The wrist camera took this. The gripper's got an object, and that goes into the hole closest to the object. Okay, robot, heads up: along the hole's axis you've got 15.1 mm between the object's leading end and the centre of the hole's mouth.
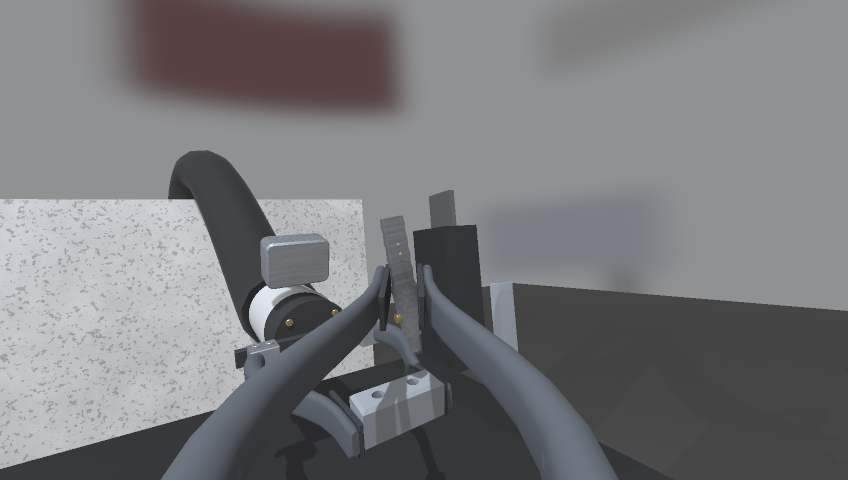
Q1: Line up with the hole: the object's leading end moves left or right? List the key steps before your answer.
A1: Tip at (415, 349), hole at (412, 381)
Gap along the axis ≈ 15.1 mm
Pushed straight in, it lands at (416, 381)
Its miss has a component of 3.1 px right
Scale that way ≈ 2.2 px/mm
Offset = 3.1 / 2.2 = 1.4 mm
=> left
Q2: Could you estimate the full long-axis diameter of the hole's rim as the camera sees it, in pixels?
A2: 12 px
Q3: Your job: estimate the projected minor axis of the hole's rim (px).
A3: 7 px
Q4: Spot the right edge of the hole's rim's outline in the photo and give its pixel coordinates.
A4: (418, 381)
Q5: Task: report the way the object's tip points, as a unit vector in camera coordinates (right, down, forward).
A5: [0.17, 0.98, 0.12]
